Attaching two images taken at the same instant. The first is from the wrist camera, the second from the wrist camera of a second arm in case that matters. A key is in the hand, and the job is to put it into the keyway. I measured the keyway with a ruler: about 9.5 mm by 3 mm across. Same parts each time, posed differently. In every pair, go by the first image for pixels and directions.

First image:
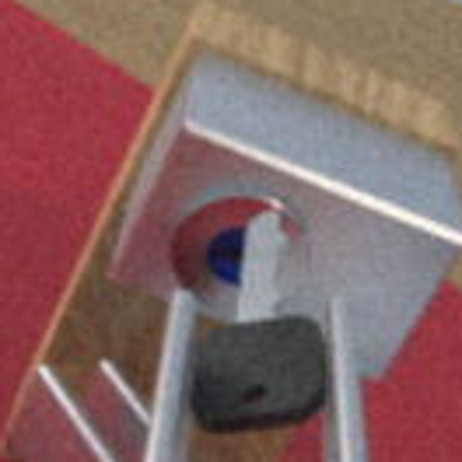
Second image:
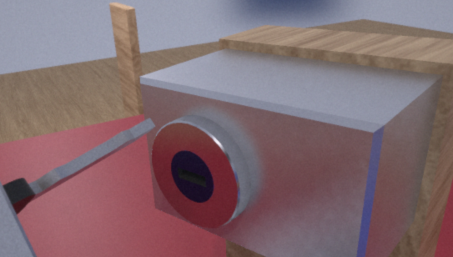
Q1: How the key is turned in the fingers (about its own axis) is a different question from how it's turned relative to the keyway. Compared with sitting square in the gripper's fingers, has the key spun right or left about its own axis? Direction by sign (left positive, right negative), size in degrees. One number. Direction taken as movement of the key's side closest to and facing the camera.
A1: +15
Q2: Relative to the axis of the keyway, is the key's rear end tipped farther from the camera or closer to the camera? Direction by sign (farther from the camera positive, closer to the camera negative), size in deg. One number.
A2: +5
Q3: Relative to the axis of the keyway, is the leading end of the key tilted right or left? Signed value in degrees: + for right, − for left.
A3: +2
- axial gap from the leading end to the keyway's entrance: 12 mm

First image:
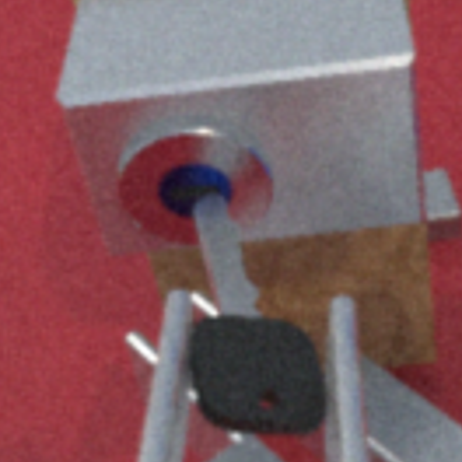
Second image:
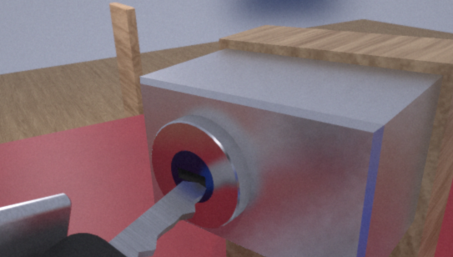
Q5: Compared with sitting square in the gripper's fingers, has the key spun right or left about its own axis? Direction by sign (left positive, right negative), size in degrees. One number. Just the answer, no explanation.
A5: -16
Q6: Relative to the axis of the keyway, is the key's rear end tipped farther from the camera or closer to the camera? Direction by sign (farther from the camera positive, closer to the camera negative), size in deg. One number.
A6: -3
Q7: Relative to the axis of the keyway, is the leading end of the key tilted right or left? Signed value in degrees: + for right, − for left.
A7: -11
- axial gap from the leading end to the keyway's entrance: 0 mm
